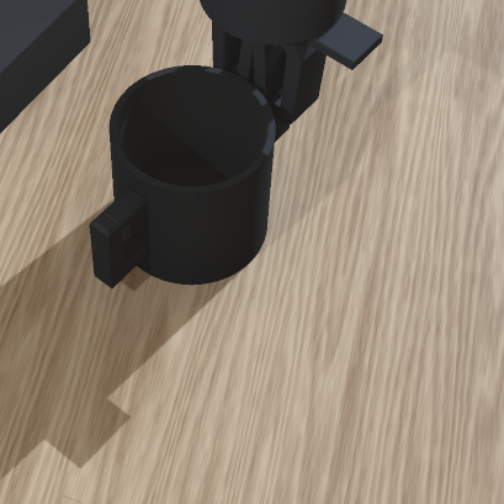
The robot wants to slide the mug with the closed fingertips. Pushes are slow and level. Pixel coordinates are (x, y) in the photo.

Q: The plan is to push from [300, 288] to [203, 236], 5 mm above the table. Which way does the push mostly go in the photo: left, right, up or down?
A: left

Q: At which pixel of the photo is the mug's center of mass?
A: [184, 190]

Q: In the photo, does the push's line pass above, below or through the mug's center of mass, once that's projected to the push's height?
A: Through it

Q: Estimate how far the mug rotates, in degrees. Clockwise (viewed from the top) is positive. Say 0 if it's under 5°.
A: 0
